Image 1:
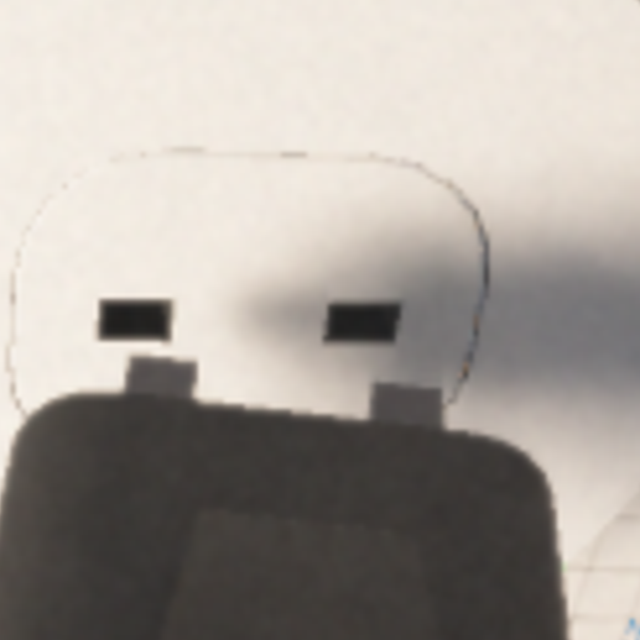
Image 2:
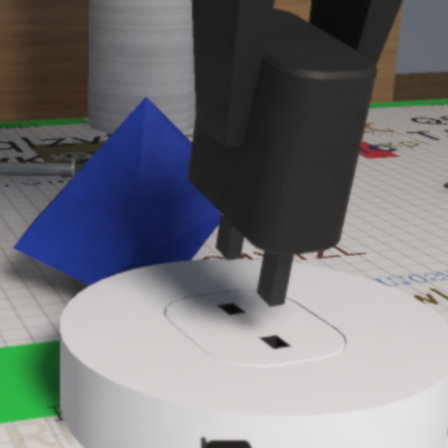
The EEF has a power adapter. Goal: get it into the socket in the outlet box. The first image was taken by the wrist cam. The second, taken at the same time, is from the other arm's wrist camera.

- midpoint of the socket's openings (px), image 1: (250, 321)
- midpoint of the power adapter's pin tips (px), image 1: (283, 386)
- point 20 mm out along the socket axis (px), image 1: (284, 450)
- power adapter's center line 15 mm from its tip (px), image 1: (278, 489)
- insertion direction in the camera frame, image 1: [-0.16, -0.61, 0.78]
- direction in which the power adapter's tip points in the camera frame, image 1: [0.03, -0.60, 0.80]
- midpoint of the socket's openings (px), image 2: (252, 324)
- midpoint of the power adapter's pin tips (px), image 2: (248, 276)
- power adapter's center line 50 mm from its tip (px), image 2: (282, 77)
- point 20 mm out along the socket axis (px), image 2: (257, 247)
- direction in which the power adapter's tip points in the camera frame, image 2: [-0.08, 0.86, 0.51]
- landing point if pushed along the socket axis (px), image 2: (245, 324)
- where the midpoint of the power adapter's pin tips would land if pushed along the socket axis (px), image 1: (262, 309)
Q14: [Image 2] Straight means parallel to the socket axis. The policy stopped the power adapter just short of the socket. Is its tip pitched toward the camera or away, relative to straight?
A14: Its tip is pitched away from the camera.
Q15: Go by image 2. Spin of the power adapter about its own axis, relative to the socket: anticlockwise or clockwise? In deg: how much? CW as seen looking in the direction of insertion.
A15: 0°
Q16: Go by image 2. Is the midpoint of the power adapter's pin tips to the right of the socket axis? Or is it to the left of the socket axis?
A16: left
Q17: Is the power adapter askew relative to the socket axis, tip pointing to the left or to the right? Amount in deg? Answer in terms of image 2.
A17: left, 5°
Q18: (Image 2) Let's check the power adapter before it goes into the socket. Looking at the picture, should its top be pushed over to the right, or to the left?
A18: Left
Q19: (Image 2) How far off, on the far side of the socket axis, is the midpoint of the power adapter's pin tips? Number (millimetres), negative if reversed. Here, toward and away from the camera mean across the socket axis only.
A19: 0.2
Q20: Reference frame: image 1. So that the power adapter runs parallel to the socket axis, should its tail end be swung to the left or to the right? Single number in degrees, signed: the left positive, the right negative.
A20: -10
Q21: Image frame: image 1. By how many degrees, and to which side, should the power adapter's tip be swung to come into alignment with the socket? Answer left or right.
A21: 10 degrees, left
